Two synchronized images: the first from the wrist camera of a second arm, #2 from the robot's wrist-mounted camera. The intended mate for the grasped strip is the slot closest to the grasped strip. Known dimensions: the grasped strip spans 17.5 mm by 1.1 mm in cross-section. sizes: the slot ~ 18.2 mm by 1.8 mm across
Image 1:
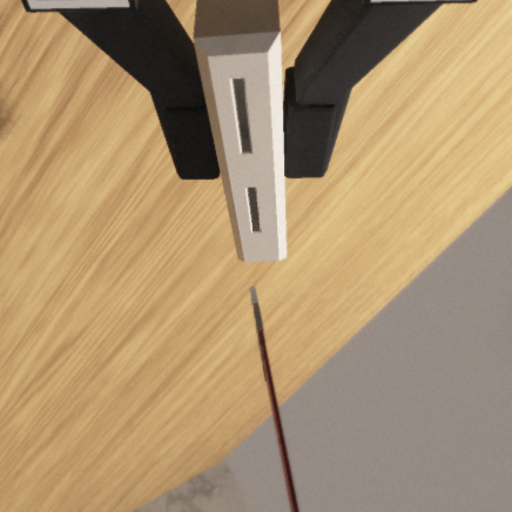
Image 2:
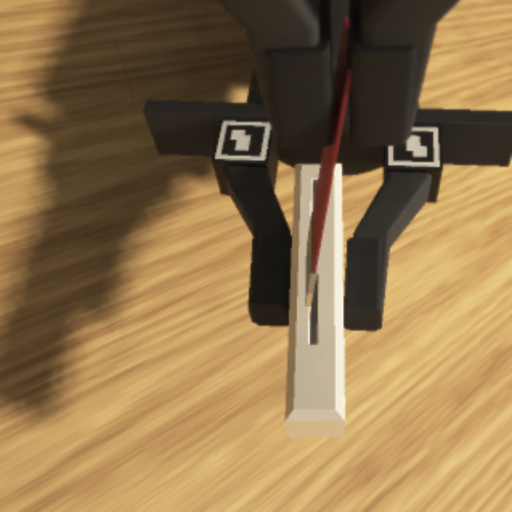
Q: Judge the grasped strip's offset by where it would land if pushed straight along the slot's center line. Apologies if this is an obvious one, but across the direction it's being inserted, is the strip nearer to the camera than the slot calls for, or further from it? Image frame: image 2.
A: nearer

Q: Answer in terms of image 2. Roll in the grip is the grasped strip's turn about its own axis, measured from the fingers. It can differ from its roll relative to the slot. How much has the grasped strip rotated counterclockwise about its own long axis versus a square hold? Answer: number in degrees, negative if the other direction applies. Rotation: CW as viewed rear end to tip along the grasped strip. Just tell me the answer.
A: 1.2

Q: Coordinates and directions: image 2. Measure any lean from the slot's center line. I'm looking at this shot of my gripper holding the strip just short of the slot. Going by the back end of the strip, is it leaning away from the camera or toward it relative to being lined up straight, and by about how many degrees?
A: Away from the camera, 13.5°

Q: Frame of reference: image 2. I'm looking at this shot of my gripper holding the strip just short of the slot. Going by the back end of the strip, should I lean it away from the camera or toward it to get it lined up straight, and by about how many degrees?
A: Toward the camera, 13.5°

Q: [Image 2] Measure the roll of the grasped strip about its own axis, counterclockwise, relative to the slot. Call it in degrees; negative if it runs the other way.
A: 0.0
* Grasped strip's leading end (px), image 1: (256, 313)
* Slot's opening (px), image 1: (253, 211)
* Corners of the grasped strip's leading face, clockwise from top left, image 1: (249, 286), (255, 285), (262, 337), (257, 338)
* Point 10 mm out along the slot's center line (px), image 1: (254, 250)
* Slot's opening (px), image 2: (313, 307)
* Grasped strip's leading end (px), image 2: (308, 274)
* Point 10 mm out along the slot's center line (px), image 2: (311, 289)
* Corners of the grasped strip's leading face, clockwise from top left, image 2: (306, 244), (311, 244), (310, 306), (305, 306)
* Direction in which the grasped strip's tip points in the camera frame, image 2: [-0.14, 0.76, 0.63]
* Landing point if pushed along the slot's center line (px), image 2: (313, 318)
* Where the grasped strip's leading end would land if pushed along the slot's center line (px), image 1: (254, 218)
